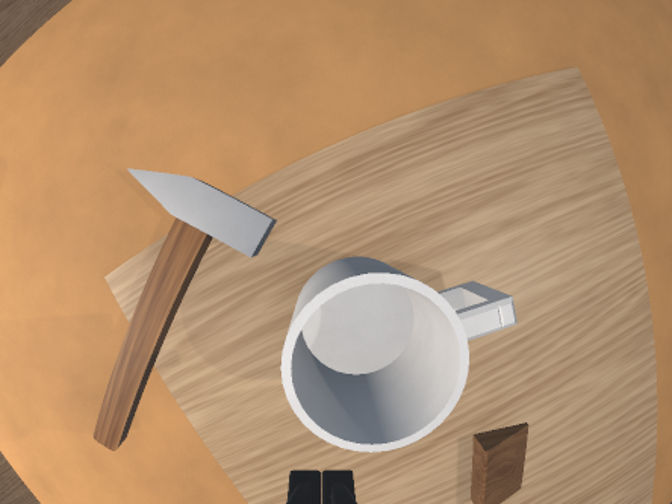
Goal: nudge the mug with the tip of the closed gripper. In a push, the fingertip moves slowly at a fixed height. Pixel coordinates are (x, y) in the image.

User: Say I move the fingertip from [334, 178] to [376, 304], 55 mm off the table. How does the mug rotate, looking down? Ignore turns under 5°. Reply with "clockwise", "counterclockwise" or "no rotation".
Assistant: no rotation
